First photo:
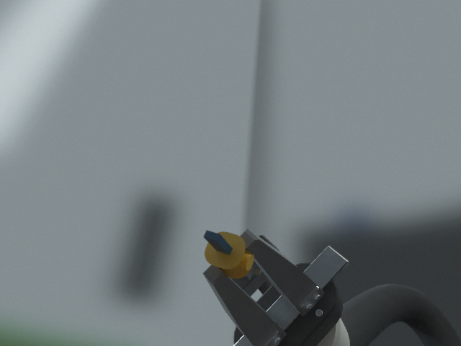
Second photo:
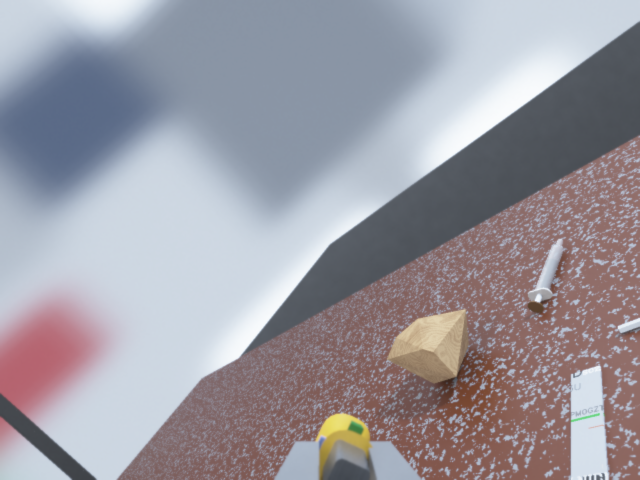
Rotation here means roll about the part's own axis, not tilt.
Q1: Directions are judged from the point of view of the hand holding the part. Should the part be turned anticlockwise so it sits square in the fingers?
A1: yes

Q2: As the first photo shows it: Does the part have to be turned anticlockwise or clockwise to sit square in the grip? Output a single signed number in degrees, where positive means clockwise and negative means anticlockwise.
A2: +25

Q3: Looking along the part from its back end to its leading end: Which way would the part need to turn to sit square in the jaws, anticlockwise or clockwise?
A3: anticlockwise

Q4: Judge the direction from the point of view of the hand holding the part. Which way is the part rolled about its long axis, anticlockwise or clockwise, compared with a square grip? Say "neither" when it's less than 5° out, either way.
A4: clockwise

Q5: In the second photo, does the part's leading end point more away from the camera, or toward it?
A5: away
